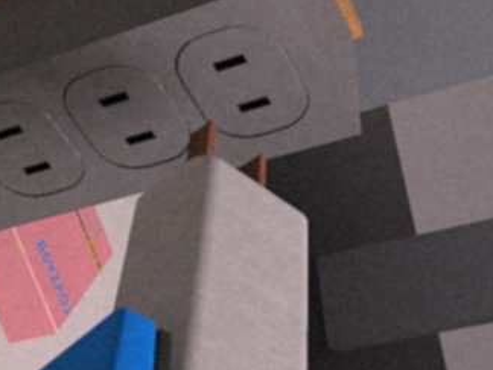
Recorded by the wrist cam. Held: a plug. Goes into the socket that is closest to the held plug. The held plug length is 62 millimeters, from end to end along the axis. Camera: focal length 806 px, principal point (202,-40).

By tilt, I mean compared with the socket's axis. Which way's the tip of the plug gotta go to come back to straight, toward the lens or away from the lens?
Away
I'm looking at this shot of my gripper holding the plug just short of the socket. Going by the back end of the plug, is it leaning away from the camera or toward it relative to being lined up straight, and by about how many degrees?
Away from the camera, 2.9°
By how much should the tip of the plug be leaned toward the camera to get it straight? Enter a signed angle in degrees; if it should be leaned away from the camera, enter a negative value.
-2.9°
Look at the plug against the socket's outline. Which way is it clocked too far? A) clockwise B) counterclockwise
B
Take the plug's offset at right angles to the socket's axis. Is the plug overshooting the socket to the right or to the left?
left
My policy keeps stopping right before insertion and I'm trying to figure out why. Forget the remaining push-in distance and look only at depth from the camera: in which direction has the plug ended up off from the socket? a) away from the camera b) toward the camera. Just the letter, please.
b
